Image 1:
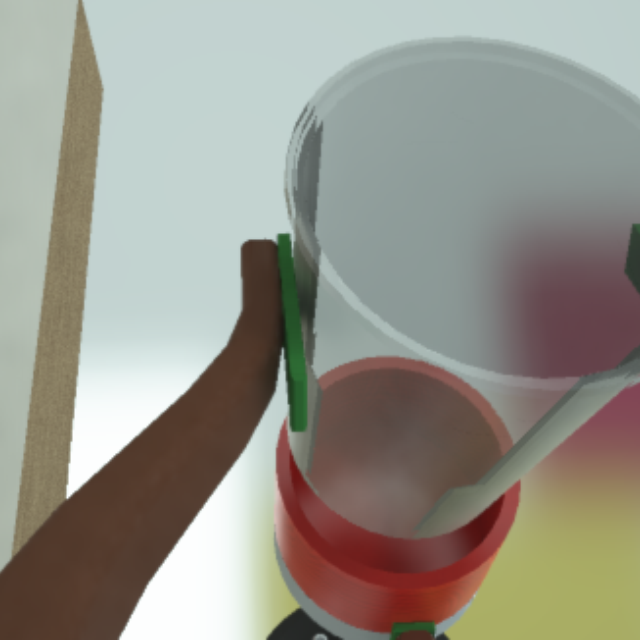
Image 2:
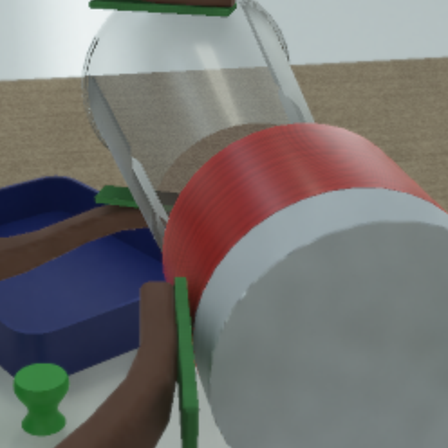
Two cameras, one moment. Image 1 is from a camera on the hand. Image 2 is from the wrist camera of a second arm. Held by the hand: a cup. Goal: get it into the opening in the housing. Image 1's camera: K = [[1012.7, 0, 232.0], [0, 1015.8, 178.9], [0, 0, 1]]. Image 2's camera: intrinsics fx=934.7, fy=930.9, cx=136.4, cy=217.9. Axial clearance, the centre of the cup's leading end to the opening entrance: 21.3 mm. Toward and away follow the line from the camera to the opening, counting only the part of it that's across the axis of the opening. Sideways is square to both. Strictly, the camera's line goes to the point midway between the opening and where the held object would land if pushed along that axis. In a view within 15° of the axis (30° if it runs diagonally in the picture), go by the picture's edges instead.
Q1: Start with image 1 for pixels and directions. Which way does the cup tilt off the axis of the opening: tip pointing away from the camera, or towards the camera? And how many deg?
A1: towards, 2°
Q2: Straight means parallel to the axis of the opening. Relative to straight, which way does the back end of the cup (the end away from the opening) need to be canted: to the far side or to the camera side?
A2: Camera side
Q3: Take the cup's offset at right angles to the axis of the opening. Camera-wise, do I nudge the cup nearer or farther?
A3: farther
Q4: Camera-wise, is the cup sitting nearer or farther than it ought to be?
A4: nearer
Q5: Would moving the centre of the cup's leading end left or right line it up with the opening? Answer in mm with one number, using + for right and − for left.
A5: 1.6
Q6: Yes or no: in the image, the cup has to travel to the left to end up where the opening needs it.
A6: No
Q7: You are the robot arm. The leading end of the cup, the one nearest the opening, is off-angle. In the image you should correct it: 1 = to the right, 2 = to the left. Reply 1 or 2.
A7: 1
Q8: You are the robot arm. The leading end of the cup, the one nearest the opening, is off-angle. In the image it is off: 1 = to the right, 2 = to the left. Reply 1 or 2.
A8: 2
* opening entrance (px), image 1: (396, 463)
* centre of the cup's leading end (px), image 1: (396, 428)
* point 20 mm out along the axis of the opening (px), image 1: (408, 417)
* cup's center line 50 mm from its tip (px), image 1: (470, 268)
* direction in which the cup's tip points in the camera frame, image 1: [-0.08, 0.63, 0.77]
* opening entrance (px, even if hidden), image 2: (289, 244)
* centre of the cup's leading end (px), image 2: (246, 209)
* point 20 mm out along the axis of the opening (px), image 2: (260, 200)
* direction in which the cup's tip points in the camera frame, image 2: [0.14, 0.51, -0.85]
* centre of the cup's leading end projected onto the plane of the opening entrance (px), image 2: (275, 257)
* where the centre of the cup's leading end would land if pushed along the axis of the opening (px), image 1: (385, 476)
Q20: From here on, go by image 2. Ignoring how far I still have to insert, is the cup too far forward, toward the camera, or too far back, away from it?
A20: It's too far back.
